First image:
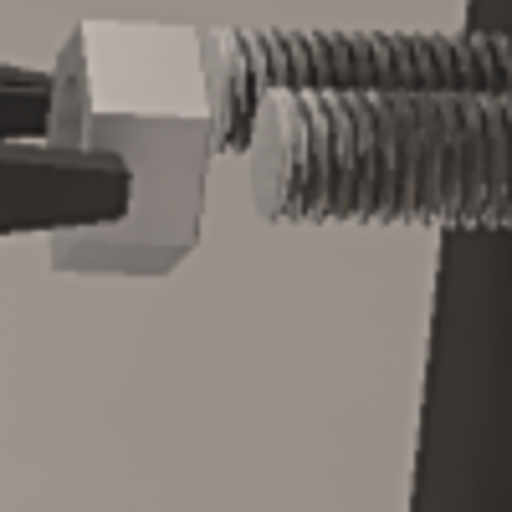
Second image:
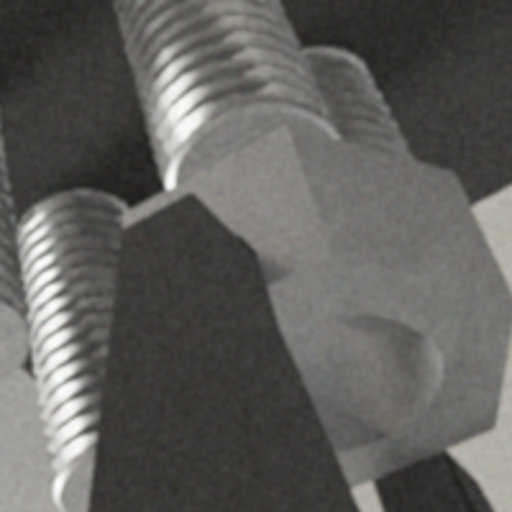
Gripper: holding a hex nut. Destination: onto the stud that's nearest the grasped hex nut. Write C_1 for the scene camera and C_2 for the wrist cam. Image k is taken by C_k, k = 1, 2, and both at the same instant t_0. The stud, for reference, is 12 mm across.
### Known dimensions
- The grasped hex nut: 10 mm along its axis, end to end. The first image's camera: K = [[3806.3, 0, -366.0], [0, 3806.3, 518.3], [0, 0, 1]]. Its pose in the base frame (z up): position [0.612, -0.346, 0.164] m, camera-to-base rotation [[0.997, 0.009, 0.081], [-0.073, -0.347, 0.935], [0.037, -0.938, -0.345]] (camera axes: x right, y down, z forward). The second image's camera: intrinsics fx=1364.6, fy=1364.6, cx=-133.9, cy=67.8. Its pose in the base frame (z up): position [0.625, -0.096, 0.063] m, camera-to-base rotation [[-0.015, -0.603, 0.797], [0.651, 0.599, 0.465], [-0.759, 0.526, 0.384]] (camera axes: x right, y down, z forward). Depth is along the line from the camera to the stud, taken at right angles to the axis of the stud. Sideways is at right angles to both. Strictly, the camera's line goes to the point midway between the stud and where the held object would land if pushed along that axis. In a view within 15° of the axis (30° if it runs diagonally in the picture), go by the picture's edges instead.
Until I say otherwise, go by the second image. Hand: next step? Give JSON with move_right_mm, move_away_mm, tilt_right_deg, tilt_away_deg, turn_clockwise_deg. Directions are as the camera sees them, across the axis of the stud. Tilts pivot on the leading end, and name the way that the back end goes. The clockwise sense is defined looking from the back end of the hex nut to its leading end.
{"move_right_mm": 0.0, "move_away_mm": 0.0, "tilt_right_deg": 2, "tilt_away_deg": -2, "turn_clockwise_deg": 0}
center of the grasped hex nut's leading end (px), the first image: (184, 153)
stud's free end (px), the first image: (265, 155)
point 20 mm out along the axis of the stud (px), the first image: (35, 151)
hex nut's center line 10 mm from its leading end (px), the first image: (69, 147)
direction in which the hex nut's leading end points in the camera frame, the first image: [1.00, 0.05, 0.08]
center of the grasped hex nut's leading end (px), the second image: (283, 253)
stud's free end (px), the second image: (256, 176)
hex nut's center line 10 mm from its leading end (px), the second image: (326, 385)
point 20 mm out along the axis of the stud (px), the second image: (346, 423)
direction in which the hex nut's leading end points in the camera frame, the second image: [0.00, -0.63, 0.77]
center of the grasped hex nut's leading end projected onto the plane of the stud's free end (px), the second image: (255, 176)
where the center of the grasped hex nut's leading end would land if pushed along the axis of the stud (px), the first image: (265, 155)

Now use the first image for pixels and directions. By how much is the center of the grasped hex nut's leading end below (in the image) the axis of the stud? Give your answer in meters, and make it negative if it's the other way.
0.0000
